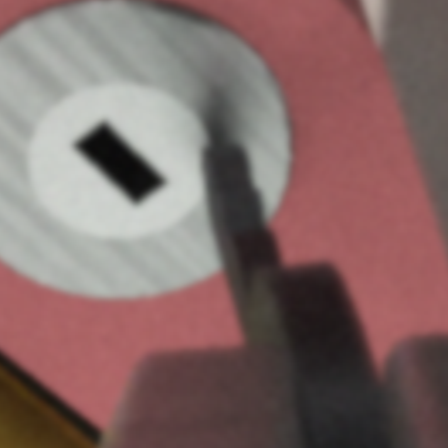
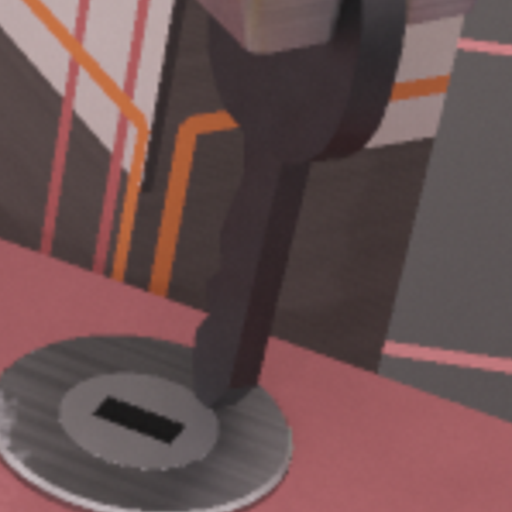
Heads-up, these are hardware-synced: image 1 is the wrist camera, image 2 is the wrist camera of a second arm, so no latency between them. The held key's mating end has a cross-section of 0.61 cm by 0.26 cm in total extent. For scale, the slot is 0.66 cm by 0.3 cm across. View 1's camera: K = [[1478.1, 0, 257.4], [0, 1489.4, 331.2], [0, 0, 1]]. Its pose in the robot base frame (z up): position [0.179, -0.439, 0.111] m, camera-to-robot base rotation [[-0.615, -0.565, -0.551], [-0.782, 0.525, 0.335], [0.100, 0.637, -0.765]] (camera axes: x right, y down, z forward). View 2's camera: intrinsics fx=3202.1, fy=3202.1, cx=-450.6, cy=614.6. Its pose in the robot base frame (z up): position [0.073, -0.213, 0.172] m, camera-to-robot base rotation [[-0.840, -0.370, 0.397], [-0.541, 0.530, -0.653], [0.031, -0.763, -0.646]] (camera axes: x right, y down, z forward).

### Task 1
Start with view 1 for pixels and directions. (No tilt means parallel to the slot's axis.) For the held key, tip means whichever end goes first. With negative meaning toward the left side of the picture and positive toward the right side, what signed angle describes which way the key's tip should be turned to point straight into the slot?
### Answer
+4.6°
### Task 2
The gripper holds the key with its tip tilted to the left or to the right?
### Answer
The tip is tilted to the left.
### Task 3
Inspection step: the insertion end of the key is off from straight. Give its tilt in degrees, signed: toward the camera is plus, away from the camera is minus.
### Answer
-3.8°
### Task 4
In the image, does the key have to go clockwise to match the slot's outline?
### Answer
No.
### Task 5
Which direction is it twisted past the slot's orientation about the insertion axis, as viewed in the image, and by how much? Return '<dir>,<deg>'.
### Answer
clockwise,37.1
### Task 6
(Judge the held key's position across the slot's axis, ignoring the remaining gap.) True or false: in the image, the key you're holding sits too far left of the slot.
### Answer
False
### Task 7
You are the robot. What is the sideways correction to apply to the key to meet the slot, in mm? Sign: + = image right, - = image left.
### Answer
-6.6 mm
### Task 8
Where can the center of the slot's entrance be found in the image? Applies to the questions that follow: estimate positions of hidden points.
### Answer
(120, 163)
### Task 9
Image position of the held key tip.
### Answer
(219, 157)
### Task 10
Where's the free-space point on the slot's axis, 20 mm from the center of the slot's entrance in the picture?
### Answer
(130, 361)
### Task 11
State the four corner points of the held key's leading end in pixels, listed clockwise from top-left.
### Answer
(199, 147), (237, 143), (238, 167), (200, 172)
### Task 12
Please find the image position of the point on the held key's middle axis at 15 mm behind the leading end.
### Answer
(259, 282)
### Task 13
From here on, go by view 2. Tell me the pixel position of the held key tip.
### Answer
(214, 400)
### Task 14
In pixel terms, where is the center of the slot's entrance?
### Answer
(138, 420)
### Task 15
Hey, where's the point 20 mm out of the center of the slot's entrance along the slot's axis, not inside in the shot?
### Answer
(180, 198)
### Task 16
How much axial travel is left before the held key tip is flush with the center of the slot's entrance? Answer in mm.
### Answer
0.3 mm
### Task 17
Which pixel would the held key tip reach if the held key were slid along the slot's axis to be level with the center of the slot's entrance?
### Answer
(214, 404)
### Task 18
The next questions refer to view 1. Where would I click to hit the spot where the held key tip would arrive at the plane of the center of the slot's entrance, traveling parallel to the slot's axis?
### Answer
(218, 155)
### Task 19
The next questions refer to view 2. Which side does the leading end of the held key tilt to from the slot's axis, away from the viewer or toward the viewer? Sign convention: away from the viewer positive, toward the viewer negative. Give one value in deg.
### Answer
-5.8
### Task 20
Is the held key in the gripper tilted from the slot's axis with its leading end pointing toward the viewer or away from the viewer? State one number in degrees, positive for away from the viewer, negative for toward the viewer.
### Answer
-5.8
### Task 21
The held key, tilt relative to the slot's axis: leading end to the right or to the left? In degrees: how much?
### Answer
1.4° left
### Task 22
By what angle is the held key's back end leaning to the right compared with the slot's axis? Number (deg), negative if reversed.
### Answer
+1.4
